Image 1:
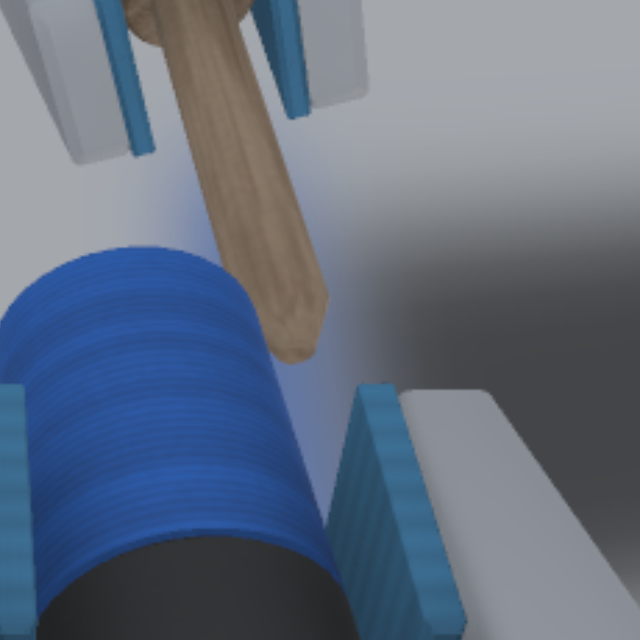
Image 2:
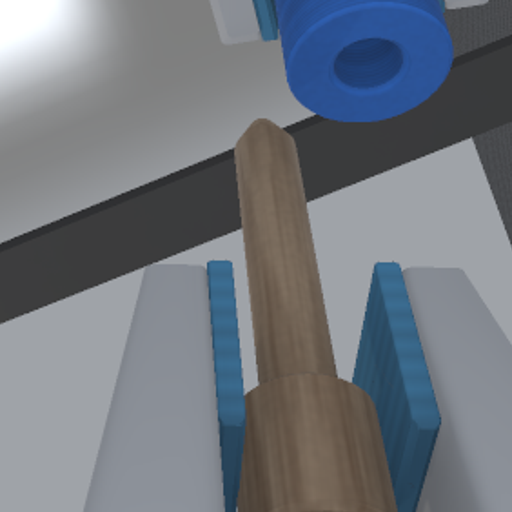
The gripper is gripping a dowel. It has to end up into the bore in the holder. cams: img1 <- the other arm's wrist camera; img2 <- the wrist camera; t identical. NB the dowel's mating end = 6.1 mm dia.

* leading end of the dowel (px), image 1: [296, 352]
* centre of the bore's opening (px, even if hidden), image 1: [124, 343]
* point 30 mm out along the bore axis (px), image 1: [63, 65]
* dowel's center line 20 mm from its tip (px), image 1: [229, 131]
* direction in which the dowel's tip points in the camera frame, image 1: [0.09, 0.70, -0.70]
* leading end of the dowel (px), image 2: [261, 127]
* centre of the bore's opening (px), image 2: [369, 68]
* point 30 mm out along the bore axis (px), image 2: [432, 331]
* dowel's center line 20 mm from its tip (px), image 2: [282, 271]
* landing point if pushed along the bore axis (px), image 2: [260, 113]
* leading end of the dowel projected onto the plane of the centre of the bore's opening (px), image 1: [304, 375]
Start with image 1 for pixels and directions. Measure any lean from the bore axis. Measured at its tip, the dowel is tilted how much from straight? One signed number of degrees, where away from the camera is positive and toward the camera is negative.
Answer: +8°
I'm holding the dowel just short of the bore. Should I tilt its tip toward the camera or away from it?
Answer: Toward the camera.
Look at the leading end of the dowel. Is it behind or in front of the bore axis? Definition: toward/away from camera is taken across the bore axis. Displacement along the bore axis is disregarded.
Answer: behind
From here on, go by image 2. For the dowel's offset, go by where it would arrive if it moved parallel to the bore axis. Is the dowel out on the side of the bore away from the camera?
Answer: Yes
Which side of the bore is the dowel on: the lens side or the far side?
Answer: the far side
